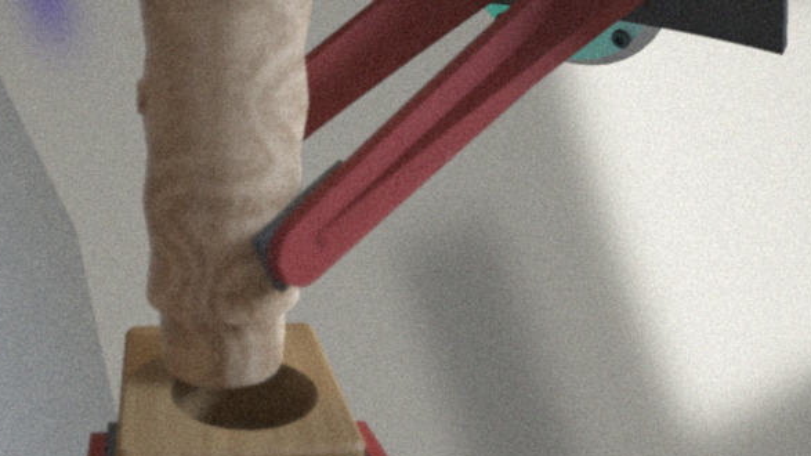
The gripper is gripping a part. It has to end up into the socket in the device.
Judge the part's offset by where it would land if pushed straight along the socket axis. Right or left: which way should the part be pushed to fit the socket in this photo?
It should be pushed to the right.
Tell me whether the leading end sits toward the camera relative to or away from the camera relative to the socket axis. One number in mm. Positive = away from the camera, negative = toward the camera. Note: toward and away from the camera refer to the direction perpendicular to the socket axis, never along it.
+10.2
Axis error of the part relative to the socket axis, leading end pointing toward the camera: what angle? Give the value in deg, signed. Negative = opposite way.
0
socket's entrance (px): (244, 390)
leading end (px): (221, 359)
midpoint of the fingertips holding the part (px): (210, 244)
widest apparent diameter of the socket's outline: 147 px
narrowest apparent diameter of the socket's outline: 73 px
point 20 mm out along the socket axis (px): (248, 272)
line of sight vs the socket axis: 60 deg
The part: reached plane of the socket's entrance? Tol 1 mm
yes
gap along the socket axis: 0.3 mm
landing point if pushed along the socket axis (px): (221, 361)
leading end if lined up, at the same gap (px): (244, 389)
